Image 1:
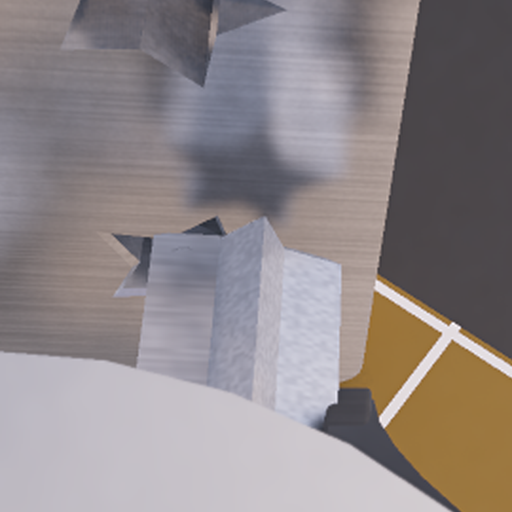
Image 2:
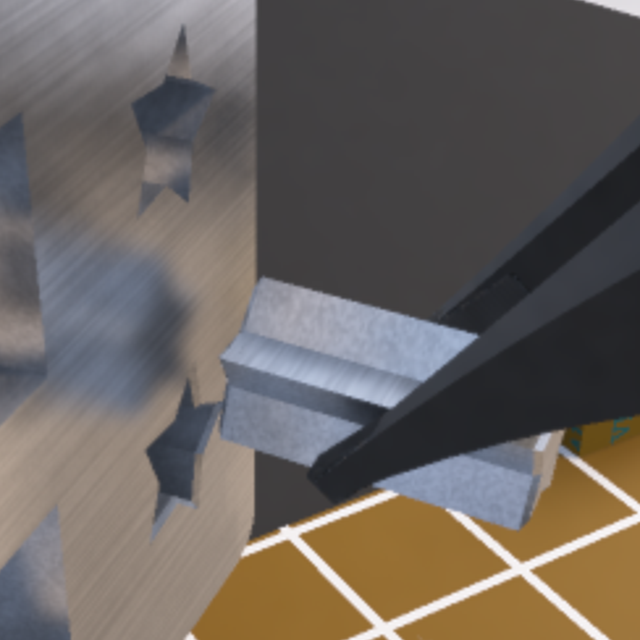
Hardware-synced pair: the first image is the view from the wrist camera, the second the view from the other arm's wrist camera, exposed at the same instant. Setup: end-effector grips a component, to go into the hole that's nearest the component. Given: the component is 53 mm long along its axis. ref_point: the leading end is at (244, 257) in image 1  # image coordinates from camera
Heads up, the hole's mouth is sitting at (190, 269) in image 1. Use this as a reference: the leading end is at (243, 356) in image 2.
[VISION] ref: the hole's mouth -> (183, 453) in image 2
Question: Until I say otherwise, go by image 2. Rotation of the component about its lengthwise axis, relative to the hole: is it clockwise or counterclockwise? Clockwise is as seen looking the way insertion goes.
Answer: Counterclockwise

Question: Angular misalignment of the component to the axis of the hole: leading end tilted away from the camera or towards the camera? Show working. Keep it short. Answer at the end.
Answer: If it were straight, the component would be seen about 70° from end-on
It's seen about 72° from end-on
Its tail end leans 72 - 70 = 2° away from the camera, so its leading end points towards the camera
=> Towards

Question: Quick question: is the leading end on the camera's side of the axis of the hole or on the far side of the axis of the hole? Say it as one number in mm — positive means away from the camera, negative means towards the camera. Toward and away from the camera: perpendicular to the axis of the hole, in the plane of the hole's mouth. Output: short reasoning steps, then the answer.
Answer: Image 2: leading end at (243, 356), hole at (183, 453)
Image 1: leading end at (244, 257), hole at (190, 269)
Let g be the gap along the axis, d the offset away from image 2's camera, and s the offset downward in image 2
s ≈ -18.3 mm
In image 2 it looks 5.6 mm out along the axis: 0.93 g + 0.36 d + 0.01 s = 5.6
In image 1 it looks 7.6 mm across the axis (right is positive): 0.86 d - 0.51 s = 7.6
Solving: g = 7.0 mm, d = -2.0 mm
=> -2.0

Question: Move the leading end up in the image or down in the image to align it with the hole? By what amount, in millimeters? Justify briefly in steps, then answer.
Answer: Leading end at (243, 356), hole at (183, 453)
Gap along the axis ≈ 7.0 mm
Pushed straight in, it lands at (205, 347)
Its miss has a component of 107.7 px up in the image
Scale that way ≈ 5.9 px/mm
Offset = 107.7 / 5.9 = 18.3 mm
=> Down, 18.3 mm
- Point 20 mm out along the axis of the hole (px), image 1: (177, 380)
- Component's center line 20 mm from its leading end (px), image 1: (234, 383)
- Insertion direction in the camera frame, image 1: [0.00, -0.85, 0.53]
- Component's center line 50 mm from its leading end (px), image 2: (533, 440)
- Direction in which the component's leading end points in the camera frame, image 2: [-0.91, -0.29, 0.31]
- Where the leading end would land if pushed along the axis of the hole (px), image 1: (247, 218)
